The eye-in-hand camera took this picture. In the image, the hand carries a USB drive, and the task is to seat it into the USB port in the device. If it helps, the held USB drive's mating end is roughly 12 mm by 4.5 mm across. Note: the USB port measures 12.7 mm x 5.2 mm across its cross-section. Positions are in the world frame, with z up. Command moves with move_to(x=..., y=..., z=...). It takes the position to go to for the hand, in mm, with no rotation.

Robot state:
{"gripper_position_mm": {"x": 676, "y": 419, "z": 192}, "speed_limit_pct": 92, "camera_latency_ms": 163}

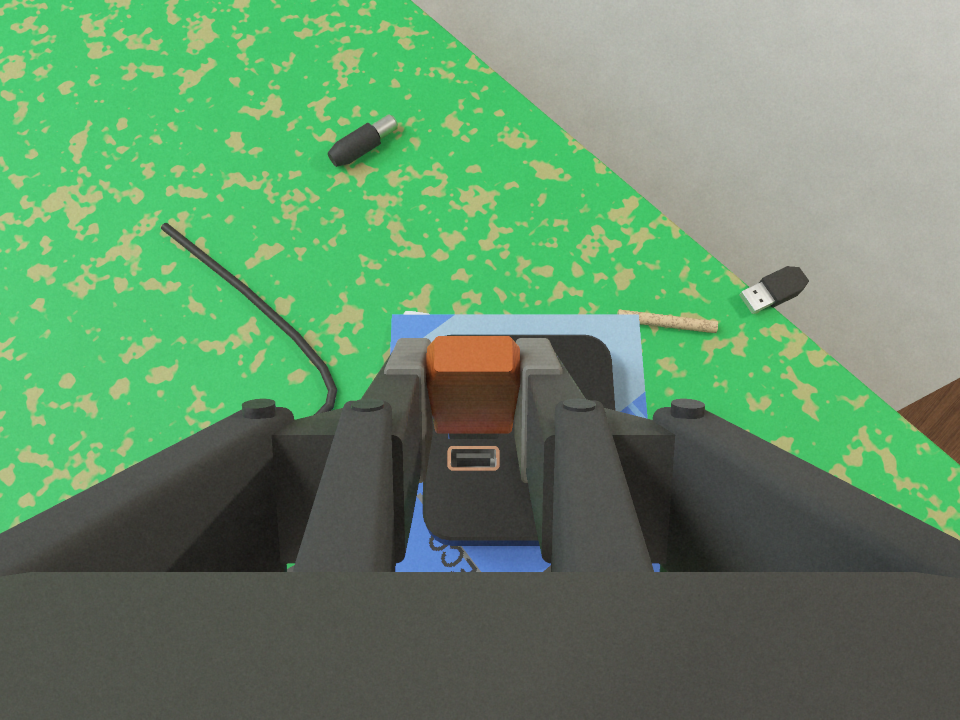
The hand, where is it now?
{"x": 676, "y": 419, "z": 192}
